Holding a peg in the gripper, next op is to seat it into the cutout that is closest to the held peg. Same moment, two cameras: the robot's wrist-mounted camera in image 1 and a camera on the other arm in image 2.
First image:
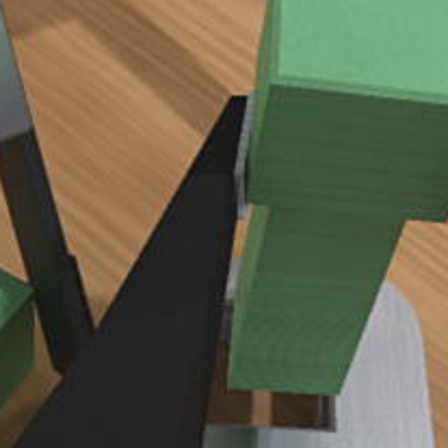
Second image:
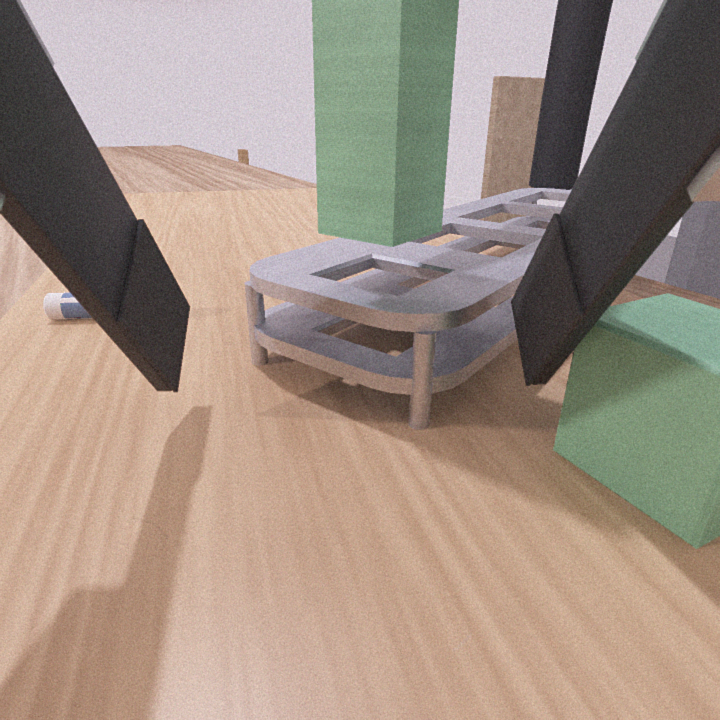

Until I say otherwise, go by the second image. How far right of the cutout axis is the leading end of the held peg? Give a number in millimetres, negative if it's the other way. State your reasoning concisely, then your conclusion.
Leading end at (380, 232), cutout at (383, 272)
Gap along the axis ≈ 10.6 mm
Pushed straight in, it lands at (379, 271)
Its miss has a component of 3.9 px left
Scale that way ≈ 3.66 px/mm
Offset = 3.9 / 3.66 = 1.1 mm
So: -1.1
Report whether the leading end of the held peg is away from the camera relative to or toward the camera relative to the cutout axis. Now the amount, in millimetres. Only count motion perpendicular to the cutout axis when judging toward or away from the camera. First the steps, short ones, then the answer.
The second image: leading end at (380, 232), cutout at (383, 272)
The first image: leading end at (285, 337), cutout at (272, 361)
Let g be the gap along the axis, d the offset away from the second image's camera, and s the offset to the right in the second image
s ≈ -1.1 mm
In the second image it looks 10.4 mm out along the axis: 0.96 g + 0.28 d = 10.4
In the first image it looks 1.3 mm across the axis (right is positive): 0.74 d - 0.67 s = 1.3
Solving: g = 10.6 mm, d = 0.8 mm
So: Away, 0.8 mm
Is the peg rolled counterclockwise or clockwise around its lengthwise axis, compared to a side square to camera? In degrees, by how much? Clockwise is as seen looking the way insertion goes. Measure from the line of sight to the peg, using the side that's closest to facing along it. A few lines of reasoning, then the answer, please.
Across its leading end, its midline runs from (346, 226) to (418, 238)
Square to the camera, that would run from (336, 231) to (425, 233)
So it's rolled about 35° clockwise
So: Clockwise, 35°
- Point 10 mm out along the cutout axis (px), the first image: (279, 338)
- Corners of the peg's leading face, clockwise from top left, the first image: (235, 283), (337, 291), (339, 395), (227, 388)
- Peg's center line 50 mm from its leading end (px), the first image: (327, 193)
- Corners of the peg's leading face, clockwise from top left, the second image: (317, 233), (371, 220), (441, 231), (392, 247)
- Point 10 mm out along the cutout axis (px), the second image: (384, 235)
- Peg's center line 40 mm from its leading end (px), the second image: (385, 58)
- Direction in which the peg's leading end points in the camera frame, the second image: [-0.01, 0.90, 0.43]
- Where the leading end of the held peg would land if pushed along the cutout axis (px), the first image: (278, 362)
